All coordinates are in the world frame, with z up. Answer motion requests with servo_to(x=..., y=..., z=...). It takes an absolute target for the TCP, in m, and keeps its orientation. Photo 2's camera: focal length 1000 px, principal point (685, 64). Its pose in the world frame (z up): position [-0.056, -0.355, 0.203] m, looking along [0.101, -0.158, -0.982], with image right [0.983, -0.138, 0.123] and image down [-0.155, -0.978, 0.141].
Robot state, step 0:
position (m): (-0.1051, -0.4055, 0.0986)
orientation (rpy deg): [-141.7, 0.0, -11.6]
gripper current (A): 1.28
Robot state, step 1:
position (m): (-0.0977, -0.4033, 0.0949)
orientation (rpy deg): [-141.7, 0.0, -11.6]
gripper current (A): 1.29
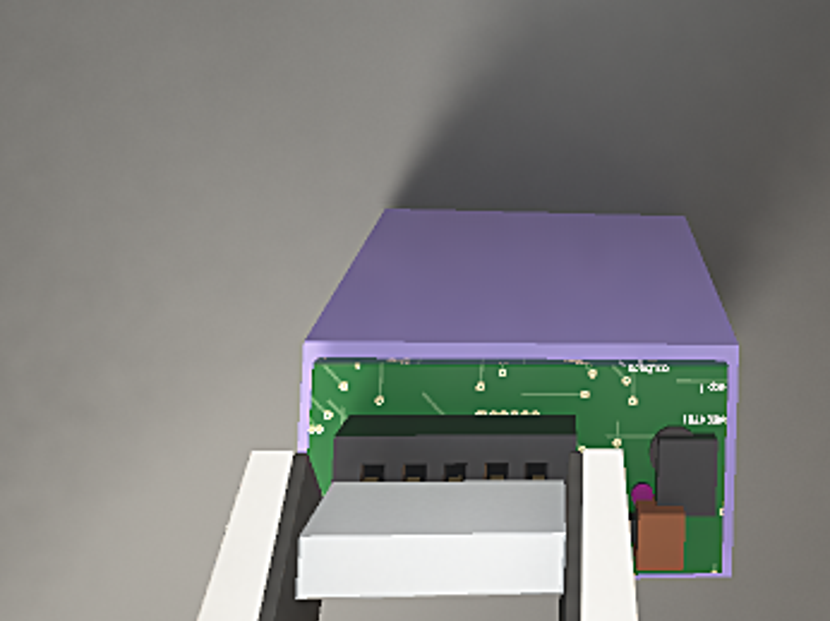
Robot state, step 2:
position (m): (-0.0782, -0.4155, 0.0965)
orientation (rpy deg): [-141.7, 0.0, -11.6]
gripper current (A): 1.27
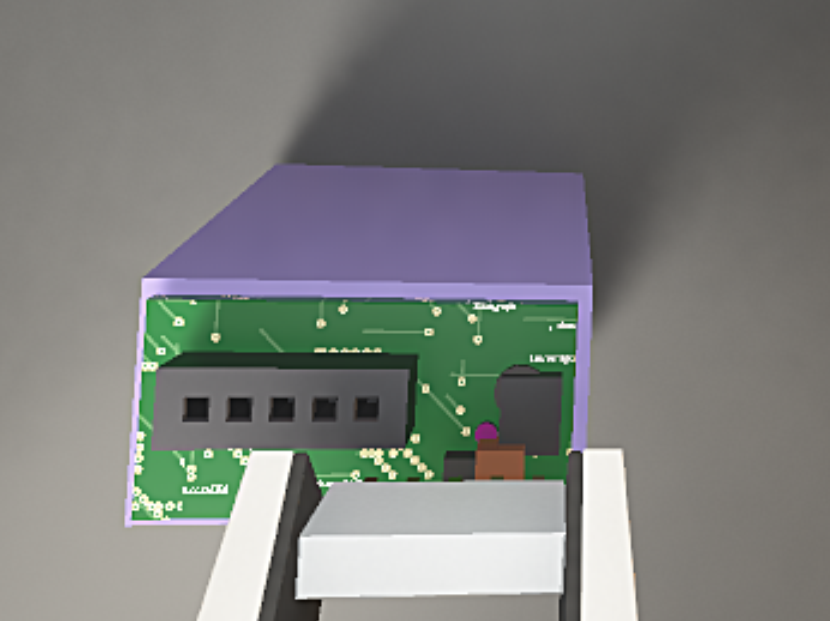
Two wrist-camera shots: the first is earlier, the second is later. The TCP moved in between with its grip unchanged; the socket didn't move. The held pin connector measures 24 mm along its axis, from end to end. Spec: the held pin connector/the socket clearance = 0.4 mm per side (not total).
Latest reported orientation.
[-141.7, 0.0, -11.6]
